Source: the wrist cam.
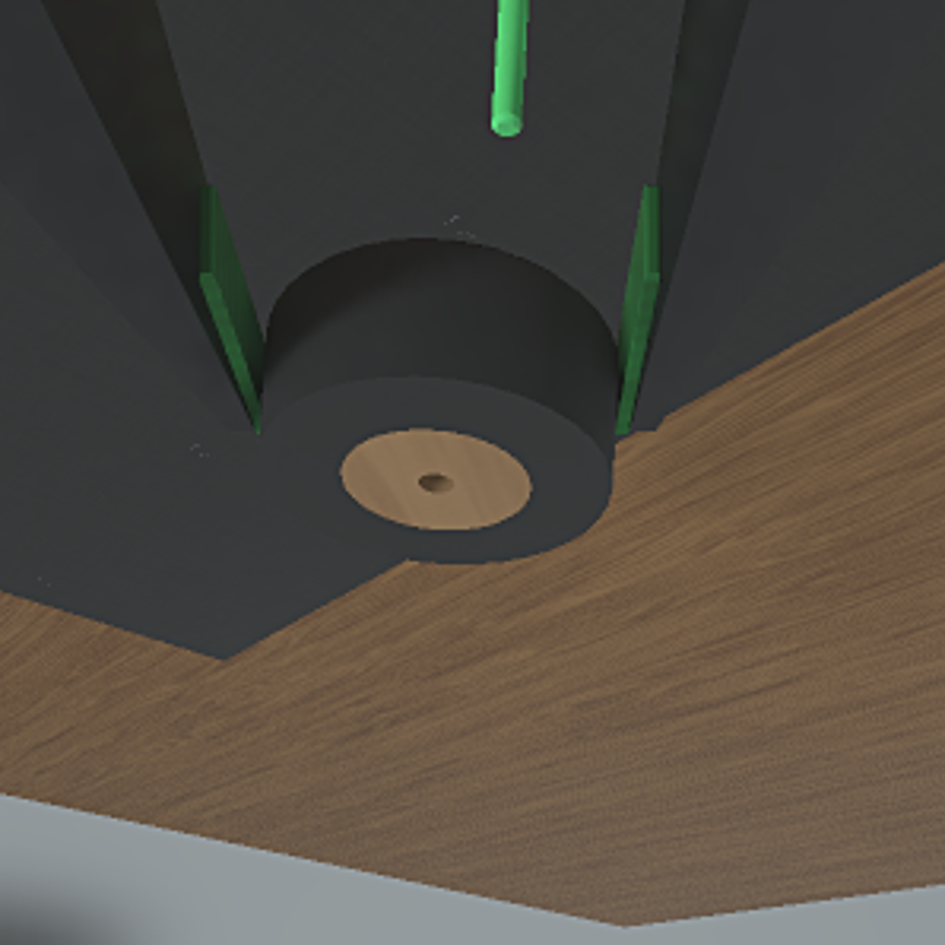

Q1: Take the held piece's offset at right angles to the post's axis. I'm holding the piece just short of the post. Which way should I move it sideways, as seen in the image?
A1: Right.
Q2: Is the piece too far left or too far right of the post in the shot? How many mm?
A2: Left, 5.0 mm
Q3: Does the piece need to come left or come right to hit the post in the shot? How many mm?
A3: Right, 5.0 mm
